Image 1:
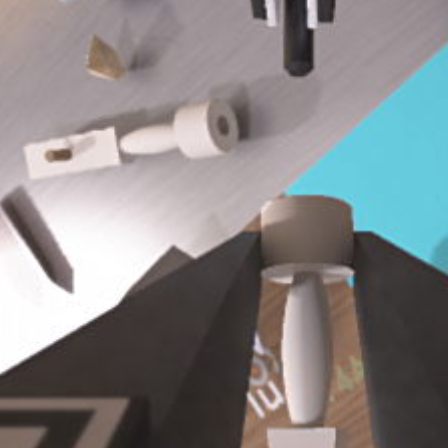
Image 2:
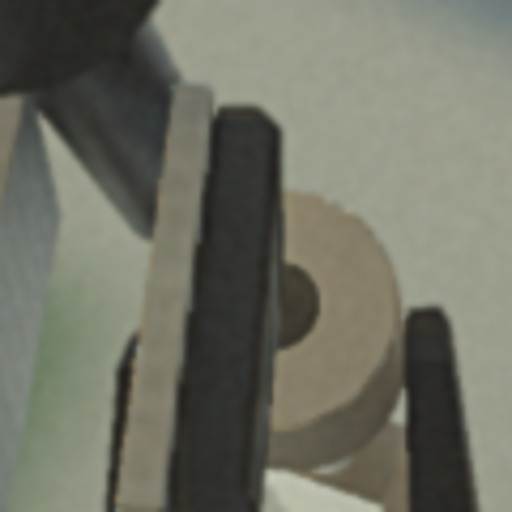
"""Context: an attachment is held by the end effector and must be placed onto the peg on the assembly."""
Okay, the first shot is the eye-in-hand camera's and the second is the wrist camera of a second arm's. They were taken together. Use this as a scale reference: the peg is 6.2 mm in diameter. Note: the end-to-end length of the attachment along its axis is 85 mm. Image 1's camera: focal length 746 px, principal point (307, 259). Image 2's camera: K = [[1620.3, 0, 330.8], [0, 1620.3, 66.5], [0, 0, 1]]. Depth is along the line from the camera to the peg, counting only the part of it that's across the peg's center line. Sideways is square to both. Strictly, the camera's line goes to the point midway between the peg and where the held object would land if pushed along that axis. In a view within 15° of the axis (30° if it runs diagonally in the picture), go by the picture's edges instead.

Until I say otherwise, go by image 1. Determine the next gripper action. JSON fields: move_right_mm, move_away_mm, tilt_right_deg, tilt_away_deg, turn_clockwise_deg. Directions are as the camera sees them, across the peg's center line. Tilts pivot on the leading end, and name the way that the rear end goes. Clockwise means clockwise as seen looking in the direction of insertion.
{"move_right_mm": -1.7, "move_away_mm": -0.1, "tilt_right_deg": 0, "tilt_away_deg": 5, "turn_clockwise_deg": 0}
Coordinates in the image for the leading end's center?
(307, 209)
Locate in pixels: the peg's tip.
(298, 73)
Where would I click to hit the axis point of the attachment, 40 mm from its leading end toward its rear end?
(308, 421)
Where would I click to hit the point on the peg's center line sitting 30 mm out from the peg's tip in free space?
(298, 221)
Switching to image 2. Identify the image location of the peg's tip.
(179, 197)
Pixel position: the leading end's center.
(273, 305)
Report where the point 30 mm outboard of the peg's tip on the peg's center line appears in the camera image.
(254, 315)
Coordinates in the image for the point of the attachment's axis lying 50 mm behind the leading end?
(338, 463)
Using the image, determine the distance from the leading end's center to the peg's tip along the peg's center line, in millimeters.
27 mm
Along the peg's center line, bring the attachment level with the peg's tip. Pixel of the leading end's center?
(210, 195)
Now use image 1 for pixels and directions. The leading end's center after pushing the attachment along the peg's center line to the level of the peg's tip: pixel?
(307, 74)
